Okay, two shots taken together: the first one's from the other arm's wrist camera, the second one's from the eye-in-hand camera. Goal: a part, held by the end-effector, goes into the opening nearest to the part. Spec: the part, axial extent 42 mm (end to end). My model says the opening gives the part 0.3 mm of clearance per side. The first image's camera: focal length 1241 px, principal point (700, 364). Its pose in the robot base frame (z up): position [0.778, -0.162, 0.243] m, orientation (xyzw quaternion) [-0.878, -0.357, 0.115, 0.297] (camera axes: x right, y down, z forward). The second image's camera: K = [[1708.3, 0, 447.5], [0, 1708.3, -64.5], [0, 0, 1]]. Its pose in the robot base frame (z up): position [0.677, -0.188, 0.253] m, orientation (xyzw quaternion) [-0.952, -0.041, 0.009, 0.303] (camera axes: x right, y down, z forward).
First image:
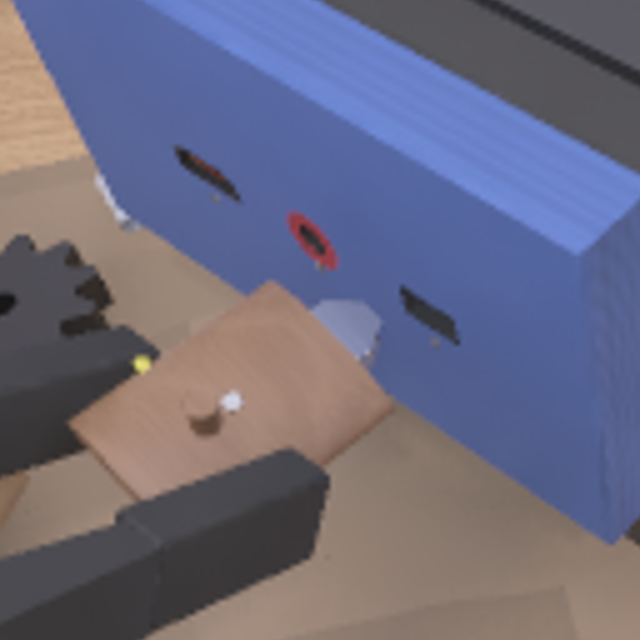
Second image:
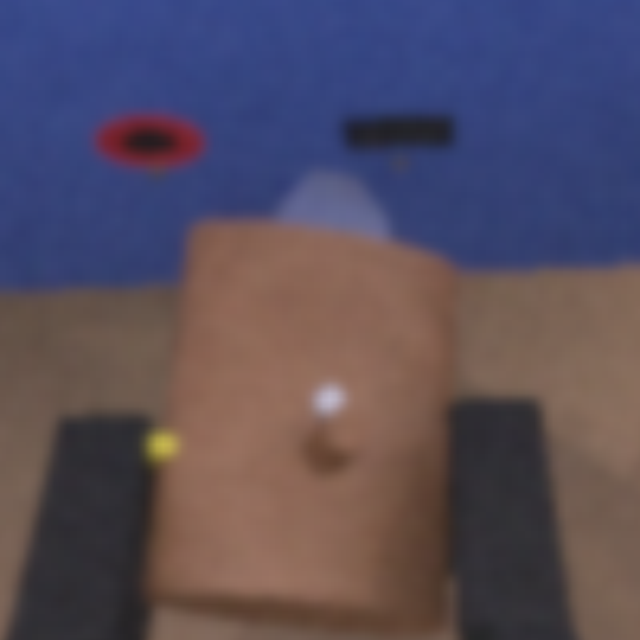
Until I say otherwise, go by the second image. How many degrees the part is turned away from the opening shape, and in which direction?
18.7° clockwise
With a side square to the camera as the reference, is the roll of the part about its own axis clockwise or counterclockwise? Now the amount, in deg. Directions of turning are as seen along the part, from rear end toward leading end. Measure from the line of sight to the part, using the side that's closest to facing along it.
Unclear from this view: probably between 31.0 degrees clockwise and 3.0 degrees clockwise. A closer look or another angle would help.
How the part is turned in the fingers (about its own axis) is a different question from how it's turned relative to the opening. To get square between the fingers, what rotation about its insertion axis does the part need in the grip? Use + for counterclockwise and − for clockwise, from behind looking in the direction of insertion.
18.7°
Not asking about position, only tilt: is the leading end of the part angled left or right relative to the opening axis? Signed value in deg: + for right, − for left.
4.6
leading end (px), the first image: (372, 314)
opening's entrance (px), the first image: (429, 315)
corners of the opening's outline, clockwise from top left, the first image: (397, 283), (453, 319), (460, 347), (406, 312)
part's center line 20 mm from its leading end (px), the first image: (265, 395)
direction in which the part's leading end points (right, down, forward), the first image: [0.66, -0.60, 0.45]
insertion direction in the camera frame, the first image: [0.60, -0.64, 0.49]
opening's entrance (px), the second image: (399, 132)
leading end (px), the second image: (331, 178)
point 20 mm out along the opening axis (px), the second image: (406, 314)
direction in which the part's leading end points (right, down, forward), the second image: [0.03, -0.82, 0.57]
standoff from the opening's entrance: 0.5 cm
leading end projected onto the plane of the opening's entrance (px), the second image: (331, 135)
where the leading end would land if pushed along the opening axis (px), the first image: (396, 294)
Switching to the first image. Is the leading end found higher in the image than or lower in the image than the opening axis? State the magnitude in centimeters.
0.6 cm higher
